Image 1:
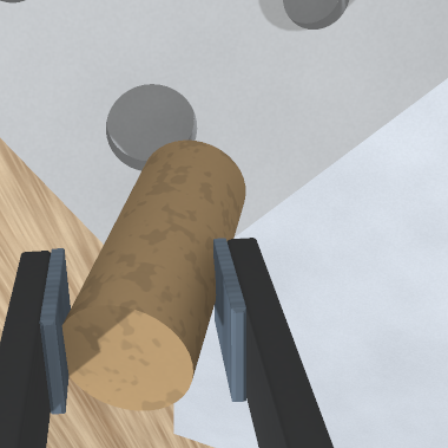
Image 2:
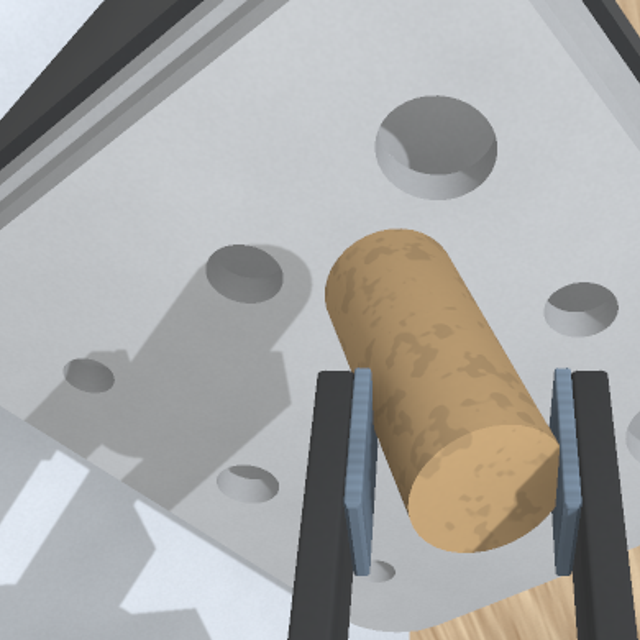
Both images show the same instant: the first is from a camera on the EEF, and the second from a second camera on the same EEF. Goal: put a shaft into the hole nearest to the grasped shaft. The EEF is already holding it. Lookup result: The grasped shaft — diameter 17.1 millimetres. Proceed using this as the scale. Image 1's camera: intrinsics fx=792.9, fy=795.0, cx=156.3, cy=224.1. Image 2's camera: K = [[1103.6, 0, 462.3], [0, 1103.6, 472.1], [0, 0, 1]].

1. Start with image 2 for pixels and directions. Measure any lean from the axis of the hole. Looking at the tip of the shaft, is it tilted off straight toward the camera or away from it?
Away
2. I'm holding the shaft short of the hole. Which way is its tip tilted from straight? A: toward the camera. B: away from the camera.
B
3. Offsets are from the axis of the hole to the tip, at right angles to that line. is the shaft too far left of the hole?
yes
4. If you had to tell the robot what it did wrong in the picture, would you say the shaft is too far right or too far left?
I'd say it's too far left.
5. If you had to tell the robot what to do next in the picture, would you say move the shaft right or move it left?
I'd say move it right.
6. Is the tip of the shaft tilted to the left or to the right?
The tip is tilted to the left.
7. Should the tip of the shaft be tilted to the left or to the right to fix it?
The tip should be tilted to the right.
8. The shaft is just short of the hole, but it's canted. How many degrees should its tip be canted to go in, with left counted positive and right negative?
-17°
